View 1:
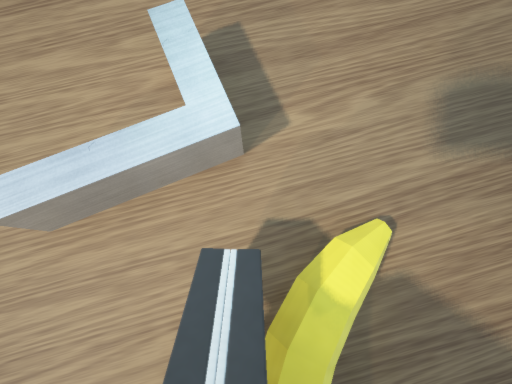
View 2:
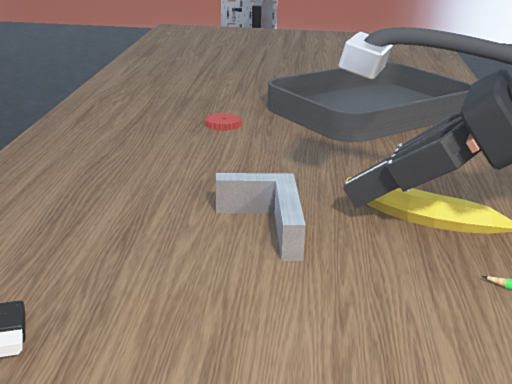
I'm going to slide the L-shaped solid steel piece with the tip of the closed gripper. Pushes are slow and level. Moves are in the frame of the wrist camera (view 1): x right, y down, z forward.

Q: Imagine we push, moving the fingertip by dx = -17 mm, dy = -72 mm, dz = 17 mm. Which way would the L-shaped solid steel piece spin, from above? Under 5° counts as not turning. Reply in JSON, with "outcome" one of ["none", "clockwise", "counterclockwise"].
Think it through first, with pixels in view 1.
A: The push goes from (232, 267) to (198, 102).
In view 1, it goes mostly up.
The center of mass is at (153, 132). Projected to the push's height, it's at (146, 125).
The push's line passes right of the center of mass.
Pushing up, right of the center of mass, turns it counterclockwise.
Answer: {"outcome": "counterclockwise"}
